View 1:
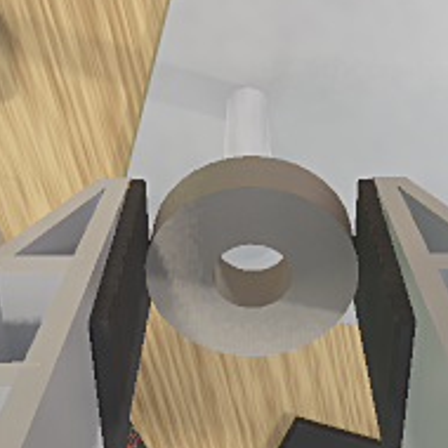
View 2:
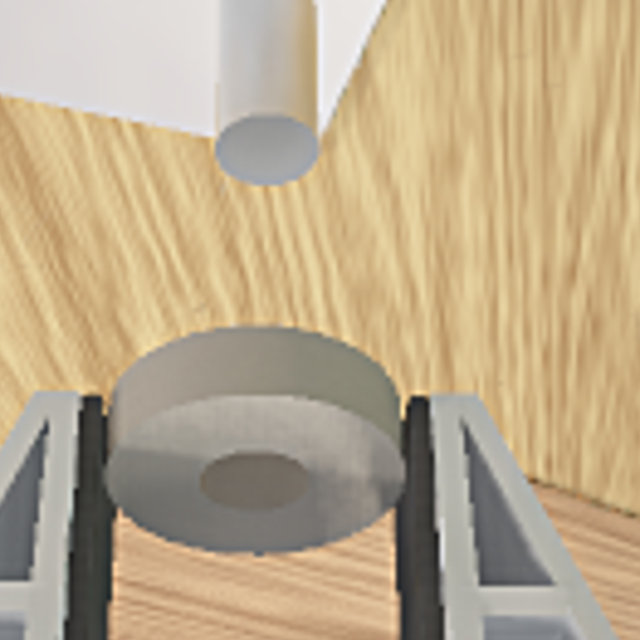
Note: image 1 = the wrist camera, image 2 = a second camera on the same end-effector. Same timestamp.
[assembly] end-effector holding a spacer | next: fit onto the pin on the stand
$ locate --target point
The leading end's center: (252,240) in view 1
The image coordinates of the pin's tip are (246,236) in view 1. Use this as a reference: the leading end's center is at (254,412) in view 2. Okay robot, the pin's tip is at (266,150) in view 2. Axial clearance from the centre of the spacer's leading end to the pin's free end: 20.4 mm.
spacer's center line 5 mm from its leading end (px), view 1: (252,264)
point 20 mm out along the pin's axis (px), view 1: (245,315)
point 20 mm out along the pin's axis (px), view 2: (266,326)
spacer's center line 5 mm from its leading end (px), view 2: (254,457)
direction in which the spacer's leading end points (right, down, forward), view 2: [0.00, -0.84, 0.54]
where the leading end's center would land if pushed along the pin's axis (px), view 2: (255,241)
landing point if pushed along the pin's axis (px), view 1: (252,168)

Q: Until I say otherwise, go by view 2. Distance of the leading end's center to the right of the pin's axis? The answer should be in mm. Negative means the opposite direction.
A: -1.1

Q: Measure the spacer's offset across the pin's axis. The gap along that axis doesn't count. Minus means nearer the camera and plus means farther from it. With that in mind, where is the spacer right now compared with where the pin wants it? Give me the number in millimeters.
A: +13.1 mm

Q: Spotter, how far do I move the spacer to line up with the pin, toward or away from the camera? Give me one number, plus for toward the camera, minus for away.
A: +13.1 mm

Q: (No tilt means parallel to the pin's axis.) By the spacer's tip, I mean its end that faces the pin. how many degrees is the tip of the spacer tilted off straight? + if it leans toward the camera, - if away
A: -2°

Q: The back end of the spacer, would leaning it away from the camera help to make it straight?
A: Yes

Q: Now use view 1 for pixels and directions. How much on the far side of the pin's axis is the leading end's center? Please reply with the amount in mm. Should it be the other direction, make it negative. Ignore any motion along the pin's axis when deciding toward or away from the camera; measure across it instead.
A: -13.1

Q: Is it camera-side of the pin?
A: Yes.
